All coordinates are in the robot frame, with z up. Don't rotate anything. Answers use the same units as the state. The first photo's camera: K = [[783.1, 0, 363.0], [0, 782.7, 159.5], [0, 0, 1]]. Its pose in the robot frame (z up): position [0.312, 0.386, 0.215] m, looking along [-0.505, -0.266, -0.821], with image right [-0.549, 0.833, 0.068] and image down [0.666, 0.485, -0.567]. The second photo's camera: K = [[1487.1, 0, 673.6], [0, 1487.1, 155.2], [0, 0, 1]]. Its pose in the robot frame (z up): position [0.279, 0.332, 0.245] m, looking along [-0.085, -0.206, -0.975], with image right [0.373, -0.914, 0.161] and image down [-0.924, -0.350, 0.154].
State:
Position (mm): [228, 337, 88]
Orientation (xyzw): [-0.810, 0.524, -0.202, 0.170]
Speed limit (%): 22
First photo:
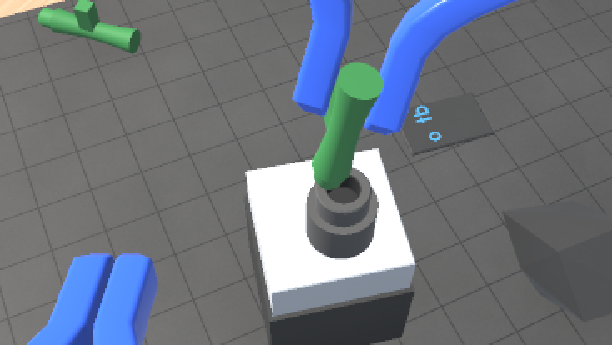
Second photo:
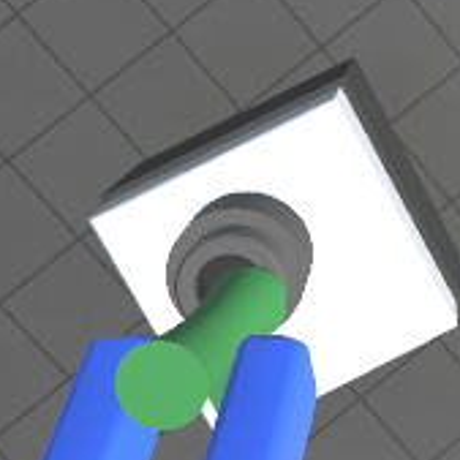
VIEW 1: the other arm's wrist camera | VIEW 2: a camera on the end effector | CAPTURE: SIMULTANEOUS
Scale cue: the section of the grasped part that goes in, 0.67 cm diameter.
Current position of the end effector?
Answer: [228, 337, 88]
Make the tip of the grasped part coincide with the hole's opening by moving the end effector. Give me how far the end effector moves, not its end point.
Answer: [-1, 4, -3]
